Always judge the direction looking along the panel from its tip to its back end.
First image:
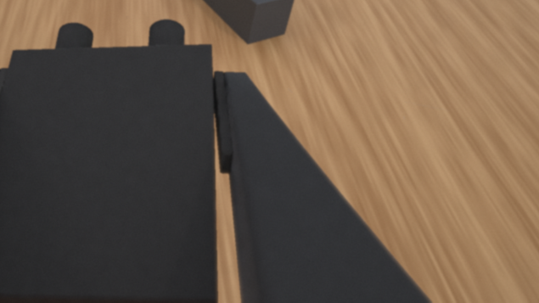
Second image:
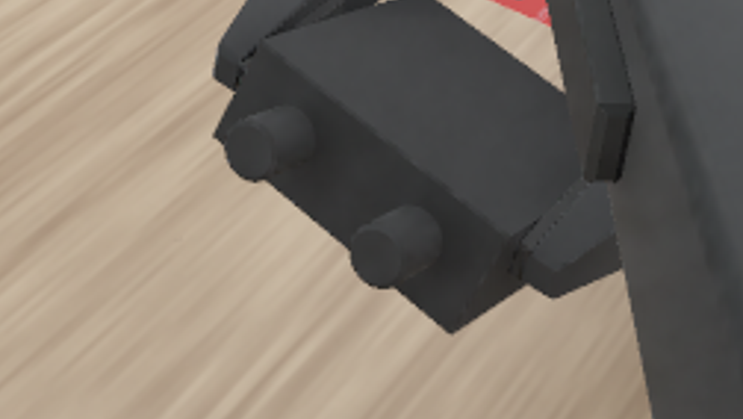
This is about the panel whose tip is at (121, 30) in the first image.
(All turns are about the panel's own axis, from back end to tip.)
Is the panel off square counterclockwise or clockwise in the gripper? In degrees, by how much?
clockwise, 6°
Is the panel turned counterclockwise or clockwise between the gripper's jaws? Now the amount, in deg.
clockwise, 6°
